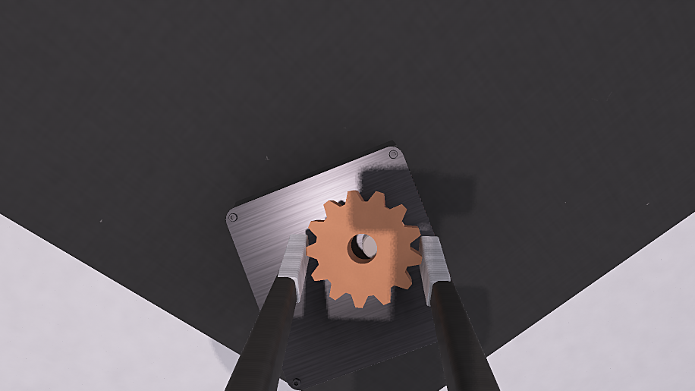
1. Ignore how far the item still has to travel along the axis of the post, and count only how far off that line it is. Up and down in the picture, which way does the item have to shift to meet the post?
Down

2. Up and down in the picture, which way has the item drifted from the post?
Up

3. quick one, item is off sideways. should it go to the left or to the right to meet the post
to the right

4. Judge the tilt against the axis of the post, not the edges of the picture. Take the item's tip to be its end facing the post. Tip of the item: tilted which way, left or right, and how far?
6° to the right

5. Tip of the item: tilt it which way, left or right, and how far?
6° to the left
